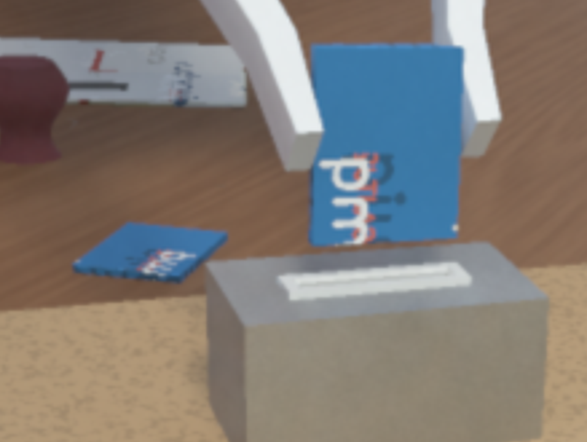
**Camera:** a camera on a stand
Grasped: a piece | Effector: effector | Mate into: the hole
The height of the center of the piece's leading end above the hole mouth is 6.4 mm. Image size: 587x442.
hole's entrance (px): (376, 276)
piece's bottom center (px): (384, 241)
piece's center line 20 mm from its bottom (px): (387, 120)
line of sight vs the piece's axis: 73°
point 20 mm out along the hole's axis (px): (377, 159)
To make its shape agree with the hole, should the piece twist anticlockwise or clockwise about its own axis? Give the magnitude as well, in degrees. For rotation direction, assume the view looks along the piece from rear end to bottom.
2° clockwise
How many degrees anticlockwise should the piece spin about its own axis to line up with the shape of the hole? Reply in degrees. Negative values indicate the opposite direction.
-2
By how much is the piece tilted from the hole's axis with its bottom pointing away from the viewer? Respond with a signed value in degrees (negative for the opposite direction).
-2
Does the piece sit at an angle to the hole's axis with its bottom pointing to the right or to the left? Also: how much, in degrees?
1° left
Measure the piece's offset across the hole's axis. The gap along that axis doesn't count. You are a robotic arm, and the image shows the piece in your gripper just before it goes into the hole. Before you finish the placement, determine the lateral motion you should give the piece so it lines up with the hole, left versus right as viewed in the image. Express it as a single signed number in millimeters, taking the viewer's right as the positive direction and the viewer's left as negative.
-1.2 mm
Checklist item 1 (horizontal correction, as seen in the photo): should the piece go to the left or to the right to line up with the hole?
Left
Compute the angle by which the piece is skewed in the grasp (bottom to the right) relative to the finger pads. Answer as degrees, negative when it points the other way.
-3
